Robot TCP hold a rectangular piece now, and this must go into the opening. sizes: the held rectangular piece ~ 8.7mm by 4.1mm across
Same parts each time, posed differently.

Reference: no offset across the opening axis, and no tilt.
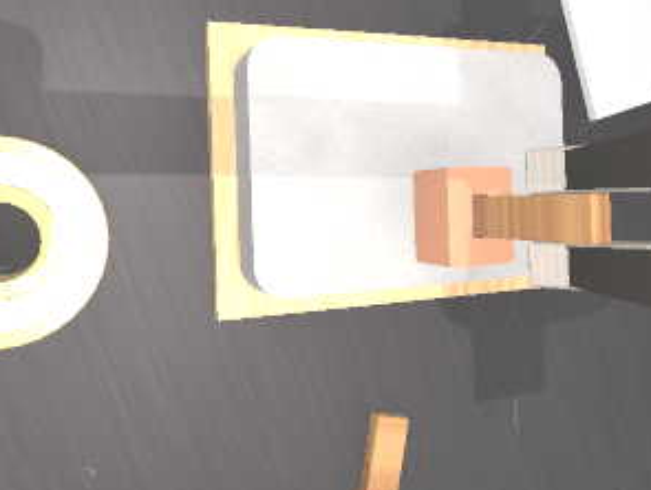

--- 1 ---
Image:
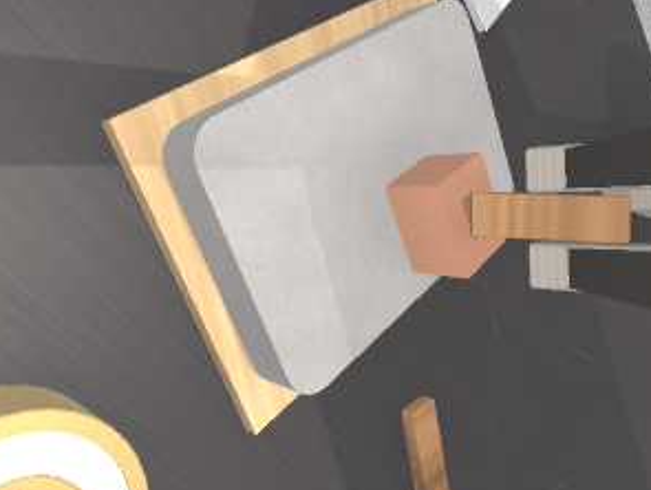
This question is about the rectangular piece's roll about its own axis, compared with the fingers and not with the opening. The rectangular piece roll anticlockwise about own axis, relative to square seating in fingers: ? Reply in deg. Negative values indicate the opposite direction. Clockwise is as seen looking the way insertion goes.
1.4
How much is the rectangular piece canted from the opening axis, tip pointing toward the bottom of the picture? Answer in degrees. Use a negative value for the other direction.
-0.6
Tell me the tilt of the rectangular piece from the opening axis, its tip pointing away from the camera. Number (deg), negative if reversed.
-25.8
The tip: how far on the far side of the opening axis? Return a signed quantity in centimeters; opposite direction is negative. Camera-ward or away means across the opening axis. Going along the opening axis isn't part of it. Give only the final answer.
-0.29
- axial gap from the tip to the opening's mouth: 0.14 cm

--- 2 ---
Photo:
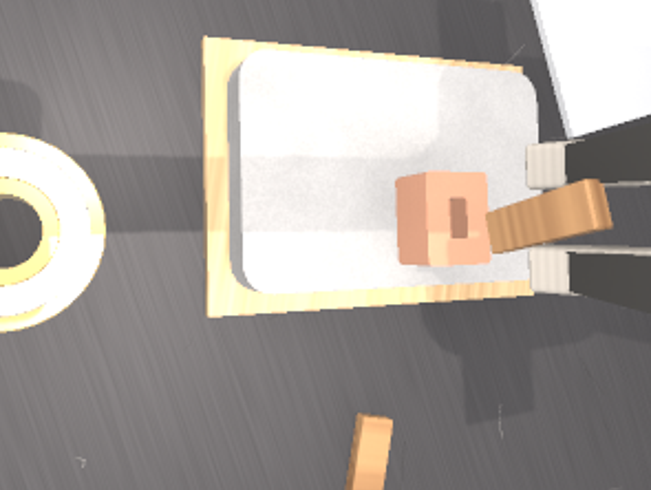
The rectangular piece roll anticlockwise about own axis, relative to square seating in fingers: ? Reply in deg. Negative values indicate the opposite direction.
0.0
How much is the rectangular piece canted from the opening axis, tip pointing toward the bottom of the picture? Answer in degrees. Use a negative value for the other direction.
9.3
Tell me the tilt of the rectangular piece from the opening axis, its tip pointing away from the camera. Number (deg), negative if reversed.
0.2
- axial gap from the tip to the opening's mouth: 1.22 cm

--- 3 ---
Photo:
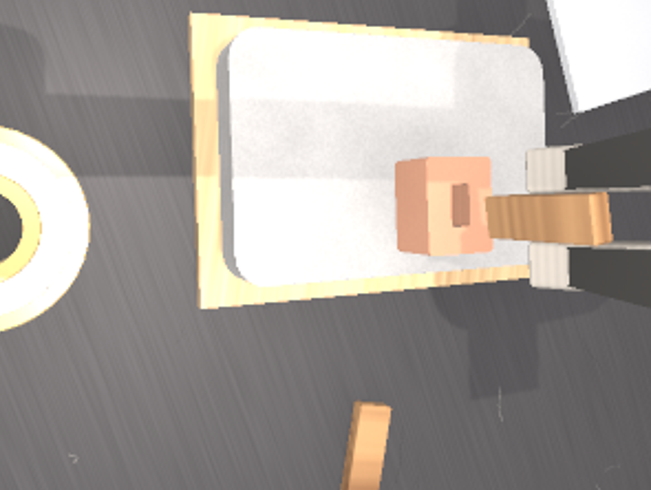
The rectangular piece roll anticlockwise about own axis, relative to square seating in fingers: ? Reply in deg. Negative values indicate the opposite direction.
5.5
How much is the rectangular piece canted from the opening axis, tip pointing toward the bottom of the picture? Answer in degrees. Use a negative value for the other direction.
0.0
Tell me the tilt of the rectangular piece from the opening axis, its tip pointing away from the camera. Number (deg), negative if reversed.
0.0
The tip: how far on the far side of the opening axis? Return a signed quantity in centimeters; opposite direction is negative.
0.33
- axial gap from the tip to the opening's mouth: 0.66 cm

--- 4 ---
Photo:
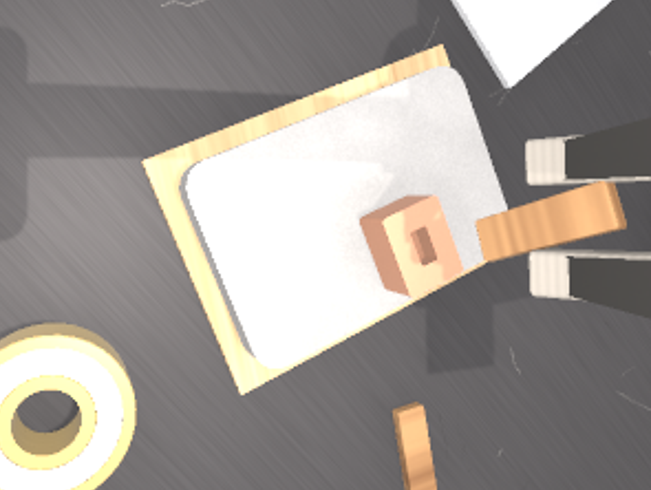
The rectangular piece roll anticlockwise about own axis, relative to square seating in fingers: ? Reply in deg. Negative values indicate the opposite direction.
-2.4
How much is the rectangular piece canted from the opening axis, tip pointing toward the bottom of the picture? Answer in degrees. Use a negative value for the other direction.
18.6
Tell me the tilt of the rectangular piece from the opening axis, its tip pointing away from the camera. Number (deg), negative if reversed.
-15.4
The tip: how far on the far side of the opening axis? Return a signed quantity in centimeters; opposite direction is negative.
-0.29
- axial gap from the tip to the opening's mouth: 2.70 cm

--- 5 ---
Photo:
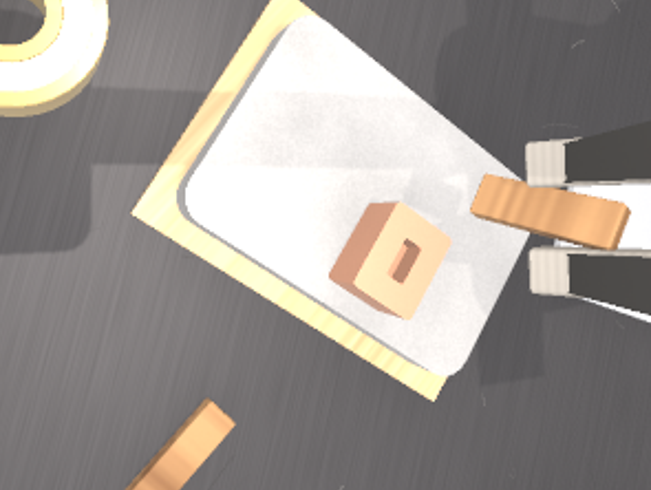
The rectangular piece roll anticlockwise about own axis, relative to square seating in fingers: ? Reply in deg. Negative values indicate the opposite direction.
-22.4
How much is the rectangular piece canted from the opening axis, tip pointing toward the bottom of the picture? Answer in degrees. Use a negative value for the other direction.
-11.8
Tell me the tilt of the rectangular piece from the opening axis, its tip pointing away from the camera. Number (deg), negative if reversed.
-22.4
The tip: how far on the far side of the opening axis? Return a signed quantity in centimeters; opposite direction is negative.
0.87
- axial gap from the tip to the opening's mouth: 1.36 cm

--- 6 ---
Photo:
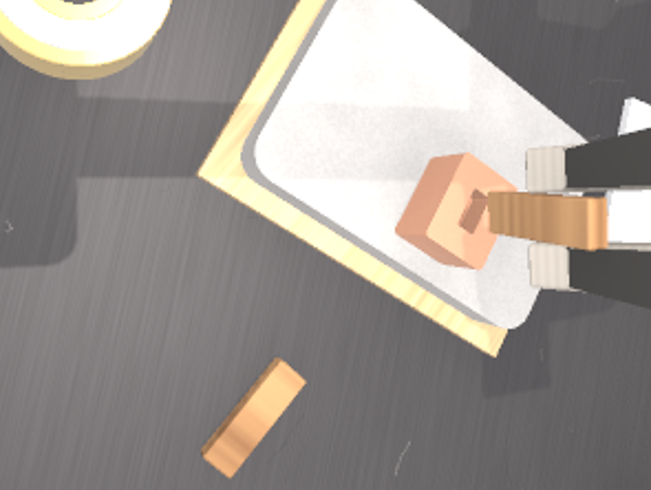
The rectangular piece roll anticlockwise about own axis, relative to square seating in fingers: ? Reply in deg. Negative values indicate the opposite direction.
1.9
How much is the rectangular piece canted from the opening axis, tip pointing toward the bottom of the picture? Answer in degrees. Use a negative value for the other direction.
-4.1
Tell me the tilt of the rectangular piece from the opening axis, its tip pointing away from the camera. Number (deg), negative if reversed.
2.2
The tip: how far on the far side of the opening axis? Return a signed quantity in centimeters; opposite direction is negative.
0.00
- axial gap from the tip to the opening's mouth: 0.70 cm

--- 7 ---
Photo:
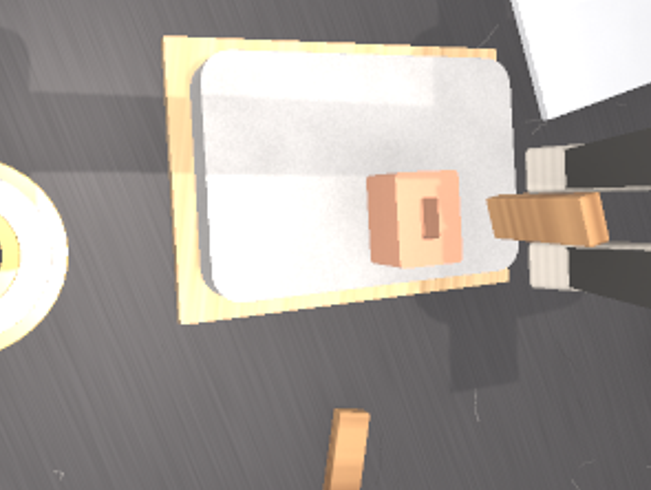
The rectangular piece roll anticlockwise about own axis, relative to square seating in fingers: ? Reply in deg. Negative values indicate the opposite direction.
13.0
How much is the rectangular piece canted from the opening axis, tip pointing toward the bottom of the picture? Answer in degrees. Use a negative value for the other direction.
-0.6
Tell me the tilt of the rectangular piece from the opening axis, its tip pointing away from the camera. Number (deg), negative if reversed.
5.6
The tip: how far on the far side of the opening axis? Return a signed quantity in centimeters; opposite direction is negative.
0.78
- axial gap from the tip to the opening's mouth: 1.29 cm
